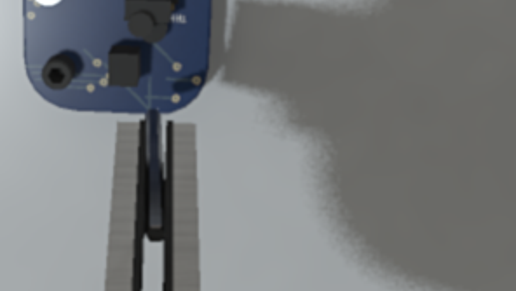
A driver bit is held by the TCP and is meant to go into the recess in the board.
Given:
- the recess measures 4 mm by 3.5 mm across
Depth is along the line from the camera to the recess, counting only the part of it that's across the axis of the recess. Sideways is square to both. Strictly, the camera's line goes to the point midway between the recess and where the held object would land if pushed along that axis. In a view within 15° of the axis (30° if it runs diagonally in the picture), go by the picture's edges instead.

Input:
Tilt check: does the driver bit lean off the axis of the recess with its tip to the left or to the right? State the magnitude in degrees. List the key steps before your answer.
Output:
Tip at [153, 115]
50 mm back along its center line: [155, 230]
If it were straight, that would be at [127, 227]
The difference has a component of 26.7 px to the right
At about 6.4 px/mm, that's 26.7 / 6.4 = 4.2 mm
Its rear end leans asin(4.2 / 50) = 5° that way, so its tip points to the left
So: 5° left
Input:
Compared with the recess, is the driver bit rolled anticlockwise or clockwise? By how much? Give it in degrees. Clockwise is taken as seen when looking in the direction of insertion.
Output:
Unclear from this view: probably between 12° clockwise and 15° anticlockwise. I'd look again from closer, or from another side.
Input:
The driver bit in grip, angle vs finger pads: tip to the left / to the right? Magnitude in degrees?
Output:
1° left
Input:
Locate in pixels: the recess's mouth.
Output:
[56, 75]
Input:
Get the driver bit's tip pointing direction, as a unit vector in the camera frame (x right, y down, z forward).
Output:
[0.00, -0.38, 0.93]
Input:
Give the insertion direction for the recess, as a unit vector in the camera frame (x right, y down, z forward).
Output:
[0.08, -0.37, 0.93]
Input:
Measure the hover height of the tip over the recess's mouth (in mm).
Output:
6.3
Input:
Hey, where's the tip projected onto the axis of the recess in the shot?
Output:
[50, 85]
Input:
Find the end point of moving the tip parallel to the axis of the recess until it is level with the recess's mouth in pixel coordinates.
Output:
[155, 104]
